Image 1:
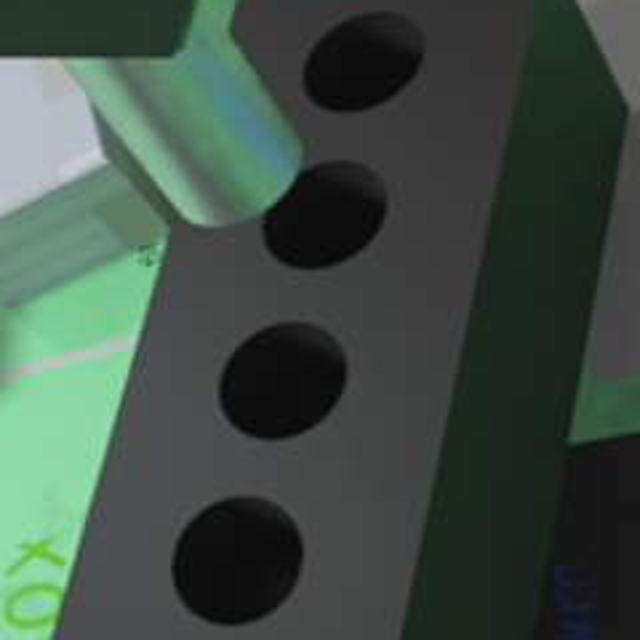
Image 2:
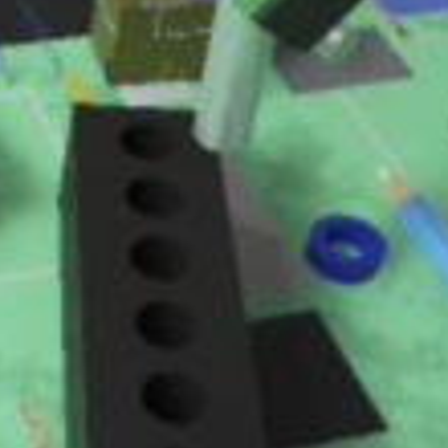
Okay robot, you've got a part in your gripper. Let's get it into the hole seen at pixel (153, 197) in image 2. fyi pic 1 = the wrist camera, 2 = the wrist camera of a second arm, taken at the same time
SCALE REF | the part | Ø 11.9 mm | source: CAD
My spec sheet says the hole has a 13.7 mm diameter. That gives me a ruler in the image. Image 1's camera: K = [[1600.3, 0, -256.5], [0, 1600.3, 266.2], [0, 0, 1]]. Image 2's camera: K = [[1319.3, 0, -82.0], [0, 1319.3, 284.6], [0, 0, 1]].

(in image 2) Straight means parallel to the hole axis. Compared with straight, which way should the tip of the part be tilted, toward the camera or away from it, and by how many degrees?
Away from the camera, 3°
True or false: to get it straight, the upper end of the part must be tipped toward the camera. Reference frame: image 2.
True
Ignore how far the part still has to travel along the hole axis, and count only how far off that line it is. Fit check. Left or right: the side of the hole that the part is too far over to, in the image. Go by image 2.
Right
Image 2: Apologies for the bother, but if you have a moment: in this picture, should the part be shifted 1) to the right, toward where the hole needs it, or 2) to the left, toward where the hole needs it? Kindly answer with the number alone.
2
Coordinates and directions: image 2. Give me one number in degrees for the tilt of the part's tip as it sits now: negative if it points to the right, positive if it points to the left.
-2°
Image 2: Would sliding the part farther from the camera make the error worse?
No
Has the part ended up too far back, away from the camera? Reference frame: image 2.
No
